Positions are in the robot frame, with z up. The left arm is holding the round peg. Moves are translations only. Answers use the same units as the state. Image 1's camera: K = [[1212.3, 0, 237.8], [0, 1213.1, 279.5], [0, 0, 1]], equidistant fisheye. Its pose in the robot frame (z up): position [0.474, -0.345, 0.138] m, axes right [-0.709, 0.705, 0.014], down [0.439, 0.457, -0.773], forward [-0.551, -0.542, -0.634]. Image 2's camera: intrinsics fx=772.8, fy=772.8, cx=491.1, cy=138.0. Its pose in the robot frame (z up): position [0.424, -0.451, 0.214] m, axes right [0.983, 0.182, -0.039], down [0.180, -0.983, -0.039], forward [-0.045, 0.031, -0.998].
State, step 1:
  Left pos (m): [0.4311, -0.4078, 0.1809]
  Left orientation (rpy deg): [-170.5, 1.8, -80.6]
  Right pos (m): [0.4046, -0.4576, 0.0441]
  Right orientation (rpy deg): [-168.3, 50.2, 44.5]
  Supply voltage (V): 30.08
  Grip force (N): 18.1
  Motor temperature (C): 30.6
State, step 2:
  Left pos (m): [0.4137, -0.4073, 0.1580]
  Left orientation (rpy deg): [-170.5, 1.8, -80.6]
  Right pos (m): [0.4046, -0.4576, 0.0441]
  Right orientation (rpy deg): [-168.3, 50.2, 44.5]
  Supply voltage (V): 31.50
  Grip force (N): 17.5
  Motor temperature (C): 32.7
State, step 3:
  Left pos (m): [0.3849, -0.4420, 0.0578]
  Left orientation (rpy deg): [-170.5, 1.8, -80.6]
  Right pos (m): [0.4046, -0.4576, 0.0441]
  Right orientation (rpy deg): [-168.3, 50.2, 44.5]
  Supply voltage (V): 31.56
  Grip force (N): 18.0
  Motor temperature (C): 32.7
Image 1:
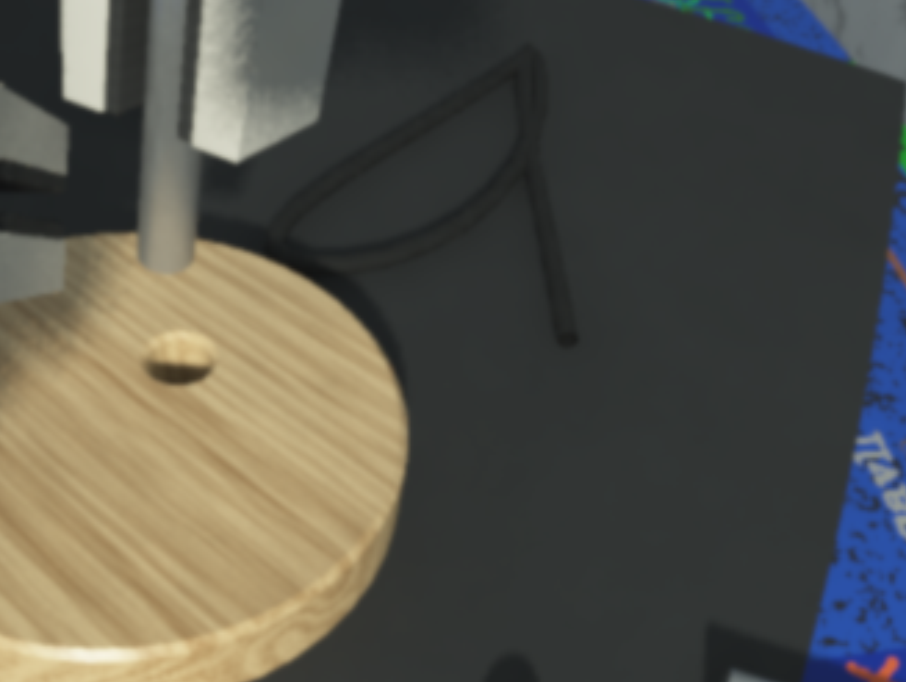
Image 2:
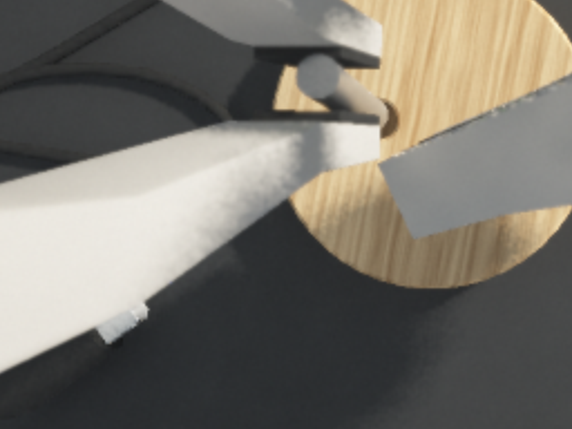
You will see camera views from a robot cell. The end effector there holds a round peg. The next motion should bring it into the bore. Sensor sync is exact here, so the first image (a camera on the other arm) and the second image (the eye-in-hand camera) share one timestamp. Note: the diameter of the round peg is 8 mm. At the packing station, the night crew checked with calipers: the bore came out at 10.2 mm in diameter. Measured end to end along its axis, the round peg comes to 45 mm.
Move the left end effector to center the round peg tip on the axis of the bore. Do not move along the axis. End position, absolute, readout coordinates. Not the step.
[0.3825, -0.4423, 0.0578]
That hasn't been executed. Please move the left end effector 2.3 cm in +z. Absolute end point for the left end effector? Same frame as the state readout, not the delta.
[0.3849, -0.4420, 0.0808]
